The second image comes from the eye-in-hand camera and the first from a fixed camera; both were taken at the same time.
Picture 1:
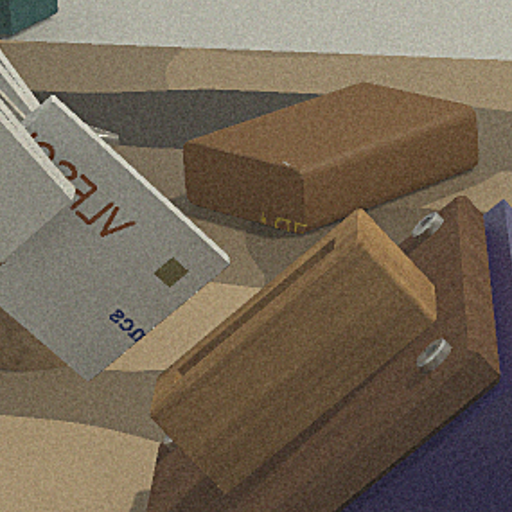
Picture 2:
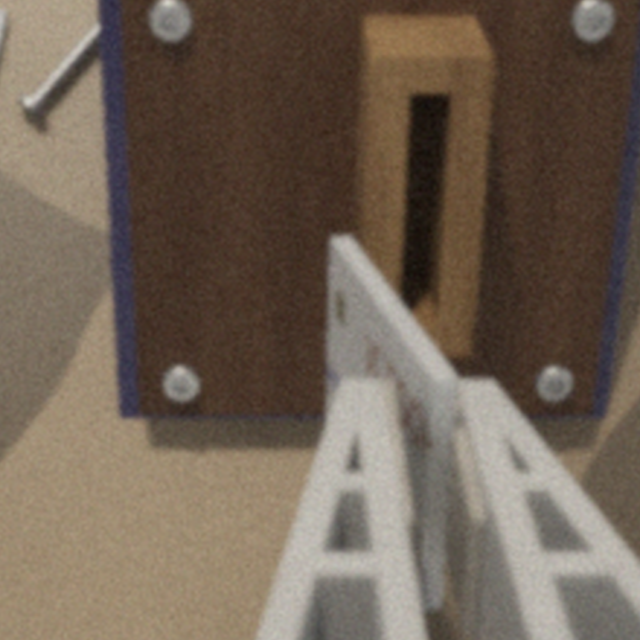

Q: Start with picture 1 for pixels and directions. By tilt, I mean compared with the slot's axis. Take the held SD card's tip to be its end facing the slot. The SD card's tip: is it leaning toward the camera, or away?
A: away
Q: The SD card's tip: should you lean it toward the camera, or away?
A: toward
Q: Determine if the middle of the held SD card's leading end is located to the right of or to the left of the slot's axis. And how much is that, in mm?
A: left, 9.3 mm
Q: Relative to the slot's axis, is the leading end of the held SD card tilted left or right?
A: right
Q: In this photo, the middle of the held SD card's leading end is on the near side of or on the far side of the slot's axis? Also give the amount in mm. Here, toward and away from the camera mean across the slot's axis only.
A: far side, 12.3 mm
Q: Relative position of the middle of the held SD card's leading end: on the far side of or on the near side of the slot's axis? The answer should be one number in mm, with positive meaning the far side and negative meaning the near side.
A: 12.3
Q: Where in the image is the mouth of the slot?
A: (254, 310)
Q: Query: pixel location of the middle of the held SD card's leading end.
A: (158, 320)
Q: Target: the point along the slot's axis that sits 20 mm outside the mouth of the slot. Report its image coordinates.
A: (142, 193)
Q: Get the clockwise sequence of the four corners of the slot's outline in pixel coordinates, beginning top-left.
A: (176, 369), (334, 237), (334, 248), (174, 382)
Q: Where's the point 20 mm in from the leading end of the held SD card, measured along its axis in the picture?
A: (48, 221)
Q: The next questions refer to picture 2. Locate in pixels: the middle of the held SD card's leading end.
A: (336, 341)
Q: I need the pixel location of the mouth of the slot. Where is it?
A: (424, 214)
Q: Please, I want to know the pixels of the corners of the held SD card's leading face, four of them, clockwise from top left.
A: (329, 237), (349, 235), (343, 438), (325, 440)
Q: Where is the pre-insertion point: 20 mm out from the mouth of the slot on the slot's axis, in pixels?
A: (444, 296)
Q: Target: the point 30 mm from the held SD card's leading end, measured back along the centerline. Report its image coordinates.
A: (431, 488)
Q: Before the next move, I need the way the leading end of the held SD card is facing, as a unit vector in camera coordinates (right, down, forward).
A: [-0.24, -0.46, 0.86]
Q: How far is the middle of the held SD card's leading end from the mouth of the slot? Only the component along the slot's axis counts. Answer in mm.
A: 4.7 mm
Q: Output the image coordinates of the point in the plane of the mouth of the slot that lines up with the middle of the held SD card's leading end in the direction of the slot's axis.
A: (334, 321)
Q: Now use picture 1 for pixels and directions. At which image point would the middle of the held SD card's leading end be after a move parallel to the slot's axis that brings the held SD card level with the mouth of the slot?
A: (184, 346)
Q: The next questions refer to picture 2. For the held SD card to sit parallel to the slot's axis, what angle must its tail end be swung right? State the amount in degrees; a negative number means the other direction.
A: -14
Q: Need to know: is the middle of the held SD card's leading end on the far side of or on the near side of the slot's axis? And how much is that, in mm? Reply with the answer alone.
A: far side, 10.6 mm
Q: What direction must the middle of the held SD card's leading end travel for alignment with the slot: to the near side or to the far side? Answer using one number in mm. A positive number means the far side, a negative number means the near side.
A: -10.6
